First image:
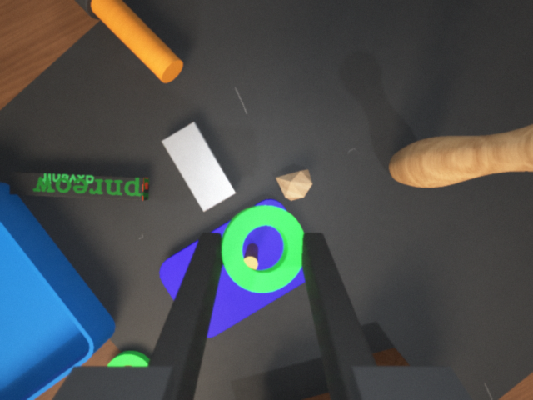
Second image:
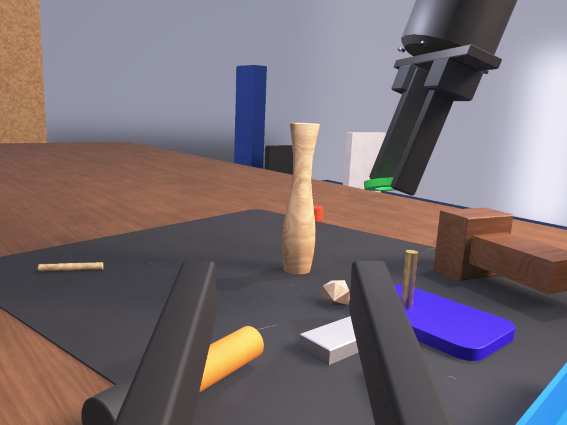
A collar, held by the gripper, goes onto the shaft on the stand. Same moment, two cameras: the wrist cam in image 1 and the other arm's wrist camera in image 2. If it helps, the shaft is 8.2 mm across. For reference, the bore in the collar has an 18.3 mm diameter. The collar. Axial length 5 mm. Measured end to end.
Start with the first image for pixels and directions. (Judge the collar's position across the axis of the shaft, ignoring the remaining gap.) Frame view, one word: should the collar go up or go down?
down
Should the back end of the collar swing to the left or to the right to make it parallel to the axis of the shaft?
left
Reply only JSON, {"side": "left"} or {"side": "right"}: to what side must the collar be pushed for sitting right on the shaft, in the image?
{"side": "left"}
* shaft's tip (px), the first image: (250, 264)
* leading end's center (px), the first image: (261, 246)
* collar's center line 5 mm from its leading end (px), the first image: (265, 249)
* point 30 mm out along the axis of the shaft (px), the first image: (247, 281)
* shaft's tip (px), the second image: (411, 251)
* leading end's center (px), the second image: (389, 188)
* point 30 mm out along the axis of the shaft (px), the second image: (416, 208)
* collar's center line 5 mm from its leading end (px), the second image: (389, 180)
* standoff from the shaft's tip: 42 mm
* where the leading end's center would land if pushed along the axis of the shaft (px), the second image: (383, 249)
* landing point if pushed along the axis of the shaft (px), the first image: (261, 231)
